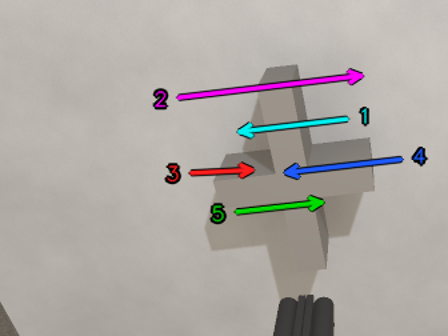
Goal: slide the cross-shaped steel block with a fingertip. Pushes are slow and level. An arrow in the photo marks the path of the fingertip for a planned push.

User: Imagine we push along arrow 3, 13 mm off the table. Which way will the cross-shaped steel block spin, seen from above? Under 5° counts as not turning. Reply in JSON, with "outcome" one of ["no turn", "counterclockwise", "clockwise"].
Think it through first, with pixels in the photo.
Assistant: The push goes from (191, 172) to (251, 170).
In the photo, it goes mostly right.
The center of mass is at (297, 171).
The push's line passes through the center of mass.
Pushing right, through the center of mass, slides it with almost no turn.
Answer: {"outcome": "no turn"}
